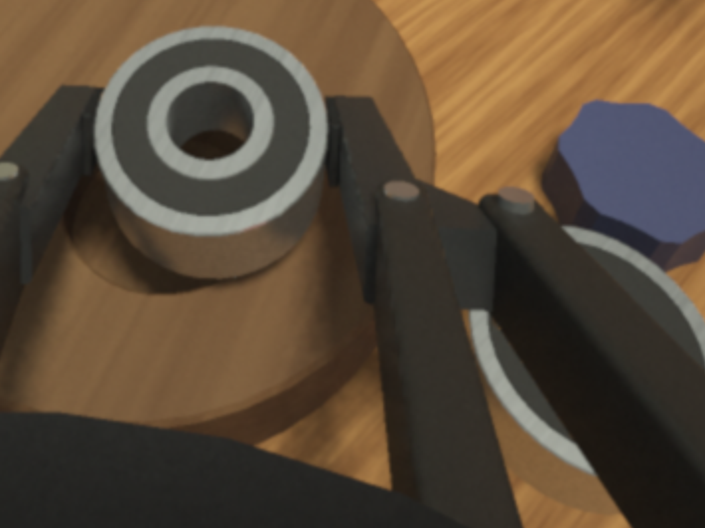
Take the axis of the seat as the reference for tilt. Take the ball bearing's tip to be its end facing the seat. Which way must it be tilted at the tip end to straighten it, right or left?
left

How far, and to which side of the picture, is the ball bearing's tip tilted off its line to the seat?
2° to the right

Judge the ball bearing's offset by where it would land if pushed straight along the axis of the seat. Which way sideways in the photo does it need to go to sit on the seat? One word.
left

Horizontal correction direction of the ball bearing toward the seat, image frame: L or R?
L

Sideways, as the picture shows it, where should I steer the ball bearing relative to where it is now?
Further left

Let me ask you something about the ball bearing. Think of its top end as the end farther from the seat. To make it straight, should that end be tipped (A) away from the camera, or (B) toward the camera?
A

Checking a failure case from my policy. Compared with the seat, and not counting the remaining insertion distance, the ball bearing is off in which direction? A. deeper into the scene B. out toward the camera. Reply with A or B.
B

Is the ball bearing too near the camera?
Yes
